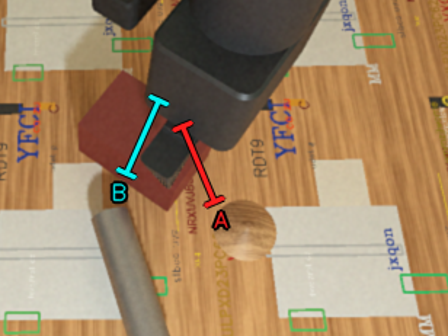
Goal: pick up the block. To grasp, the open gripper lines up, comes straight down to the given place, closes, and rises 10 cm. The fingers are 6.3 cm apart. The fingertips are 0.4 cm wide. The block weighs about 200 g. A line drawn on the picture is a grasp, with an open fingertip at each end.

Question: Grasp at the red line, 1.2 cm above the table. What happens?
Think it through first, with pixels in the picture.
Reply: Open fingertips: (182, 126) and (214, 201)
Way in: clear.
The fingers overlap it by 3.8 cm from their tips.
They meet a corner or a slope.
That's too steep for friction to hold.
Answer: It slips out as the fingers close.
